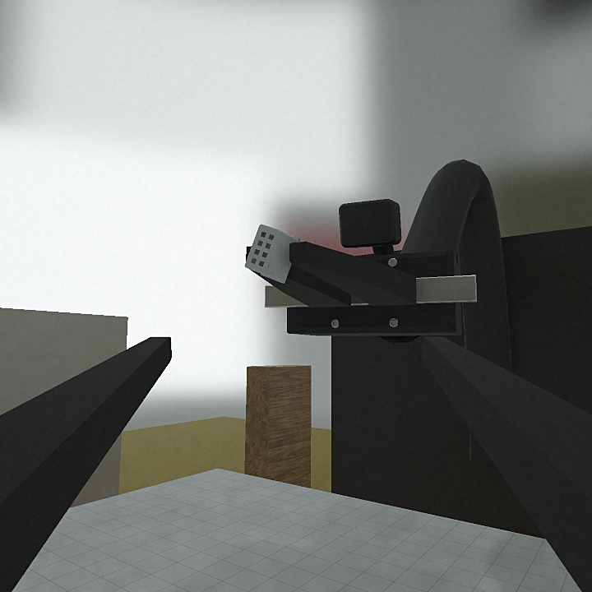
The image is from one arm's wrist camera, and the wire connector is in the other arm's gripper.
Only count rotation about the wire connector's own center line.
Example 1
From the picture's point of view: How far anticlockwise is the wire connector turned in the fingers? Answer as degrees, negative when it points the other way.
-21.7
